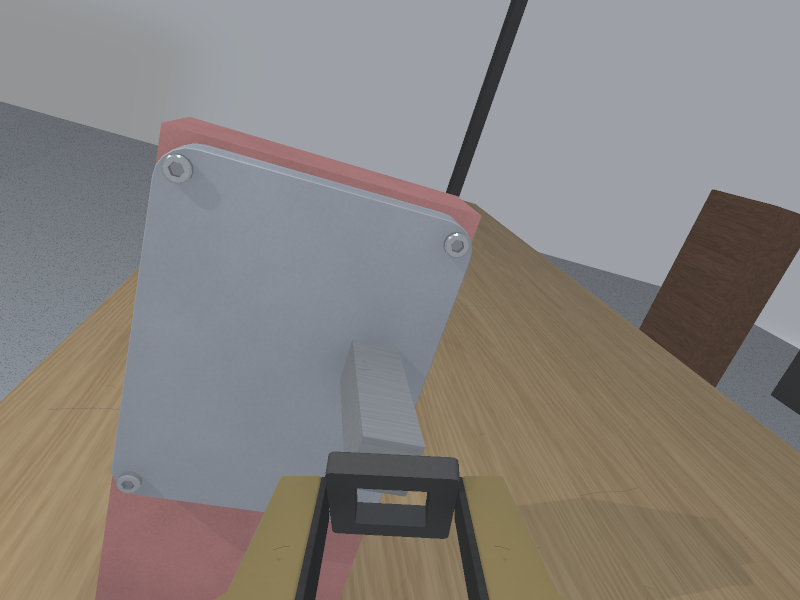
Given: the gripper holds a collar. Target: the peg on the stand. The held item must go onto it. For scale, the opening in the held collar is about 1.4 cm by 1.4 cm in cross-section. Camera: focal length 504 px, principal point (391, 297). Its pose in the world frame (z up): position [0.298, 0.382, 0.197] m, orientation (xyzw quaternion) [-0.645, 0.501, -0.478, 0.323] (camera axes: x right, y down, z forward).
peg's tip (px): (385, 467)
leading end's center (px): (392, 486)
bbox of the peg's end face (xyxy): [345, 436, 425, 496]
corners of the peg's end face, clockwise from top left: (363, 436), (425, 447), (405, 496), (345, 487)
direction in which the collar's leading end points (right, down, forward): [0.04, -0.66, 0.75]
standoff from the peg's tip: 5.6 mm
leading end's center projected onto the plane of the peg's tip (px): (388, 467)
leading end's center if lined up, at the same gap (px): (388, 487)
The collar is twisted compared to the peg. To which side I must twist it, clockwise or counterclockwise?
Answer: Clockwise
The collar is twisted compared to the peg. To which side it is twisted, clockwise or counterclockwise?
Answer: Counterclockwise
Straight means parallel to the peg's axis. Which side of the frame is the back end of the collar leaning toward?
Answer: Left
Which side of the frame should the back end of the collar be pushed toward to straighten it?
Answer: Right
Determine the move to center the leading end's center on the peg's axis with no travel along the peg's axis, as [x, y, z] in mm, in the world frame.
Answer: [-0.1, 0.7, -0.2]
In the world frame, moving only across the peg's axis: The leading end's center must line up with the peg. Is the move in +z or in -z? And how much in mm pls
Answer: 0.2 mm -z
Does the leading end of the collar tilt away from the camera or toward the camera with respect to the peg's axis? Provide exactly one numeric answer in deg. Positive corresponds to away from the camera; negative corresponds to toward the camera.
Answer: -18
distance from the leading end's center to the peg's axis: 0.8 mm
